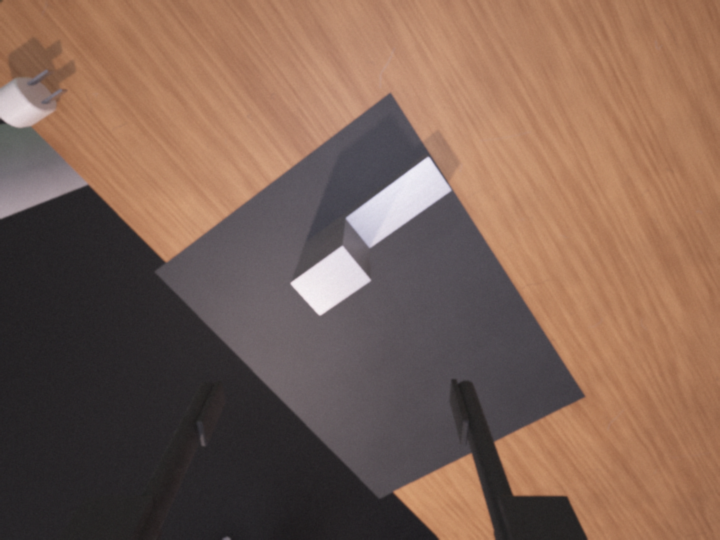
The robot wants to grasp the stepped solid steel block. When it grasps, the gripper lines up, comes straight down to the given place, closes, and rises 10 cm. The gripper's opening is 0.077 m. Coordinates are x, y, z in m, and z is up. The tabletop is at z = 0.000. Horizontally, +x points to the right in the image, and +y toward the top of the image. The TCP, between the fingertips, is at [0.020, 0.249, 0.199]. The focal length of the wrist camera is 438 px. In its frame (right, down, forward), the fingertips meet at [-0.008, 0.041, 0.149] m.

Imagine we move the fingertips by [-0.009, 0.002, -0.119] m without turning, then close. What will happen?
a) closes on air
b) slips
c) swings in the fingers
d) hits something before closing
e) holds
a

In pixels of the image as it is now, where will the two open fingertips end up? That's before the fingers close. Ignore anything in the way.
[267, 255] and [398, 254]

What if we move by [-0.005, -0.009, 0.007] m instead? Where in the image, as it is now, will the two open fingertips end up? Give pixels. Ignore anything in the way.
[206, 425] and [436, 424]

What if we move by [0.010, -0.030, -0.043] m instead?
[281, 382] and [450, 381]

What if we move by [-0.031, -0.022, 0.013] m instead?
[127, 467] and [357, 467]

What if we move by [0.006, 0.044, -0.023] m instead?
[243, 245] and [464, 243]

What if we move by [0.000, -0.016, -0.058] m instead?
[263, 337] and [425, 336]

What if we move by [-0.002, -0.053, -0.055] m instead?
[265, 403] and [418, 402]

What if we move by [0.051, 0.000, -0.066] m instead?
[370, 302] and [532, 300]
